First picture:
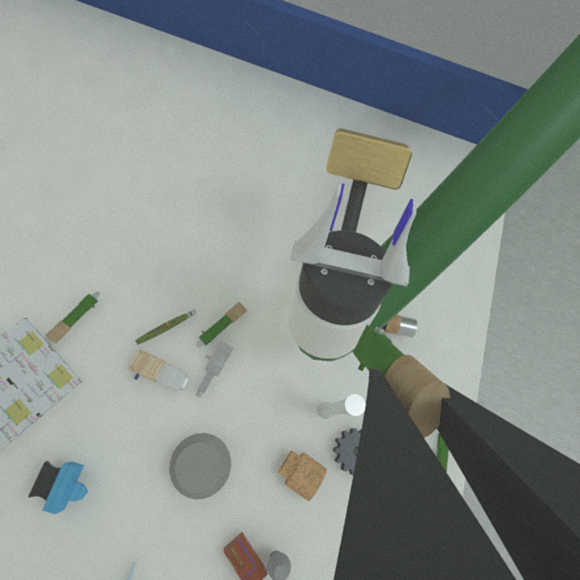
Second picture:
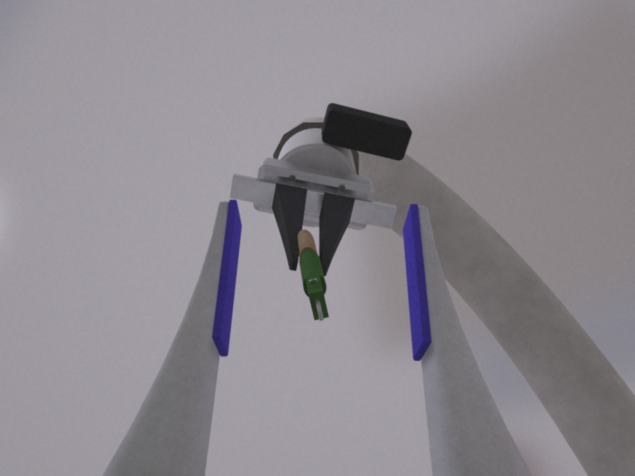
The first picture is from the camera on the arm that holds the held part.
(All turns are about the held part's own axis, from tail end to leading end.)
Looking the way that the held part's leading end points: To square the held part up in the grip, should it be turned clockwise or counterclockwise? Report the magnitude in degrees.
counterclockwise, 23 degrees
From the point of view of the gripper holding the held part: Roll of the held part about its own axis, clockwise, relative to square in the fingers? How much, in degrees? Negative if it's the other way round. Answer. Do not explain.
23
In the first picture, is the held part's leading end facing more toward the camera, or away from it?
away
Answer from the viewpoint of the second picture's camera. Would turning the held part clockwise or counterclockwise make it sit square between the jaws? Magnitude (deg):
clockwise, 23 degrees
